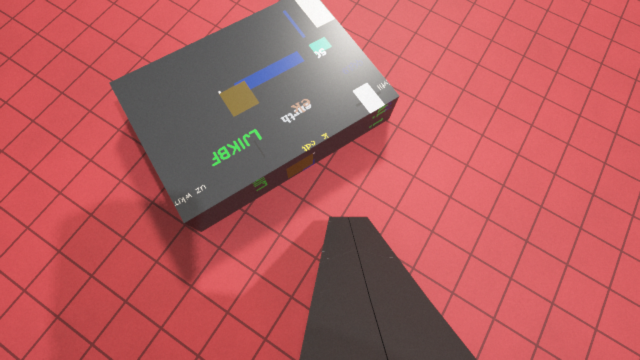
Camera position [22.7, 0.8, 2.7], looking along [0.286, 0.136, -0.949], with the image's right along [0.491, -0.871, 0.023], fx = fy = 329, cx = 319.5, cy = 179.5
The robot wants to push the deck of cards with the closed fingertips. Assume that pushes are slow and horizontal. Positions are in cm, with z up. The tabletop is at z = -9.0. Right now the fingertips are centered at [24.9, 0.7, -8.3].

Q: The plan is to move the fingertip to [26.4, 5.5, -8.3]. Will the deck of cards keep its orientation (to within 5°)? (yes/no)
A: no

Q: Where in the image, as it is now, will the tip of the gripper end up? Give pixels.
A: [251, 131]
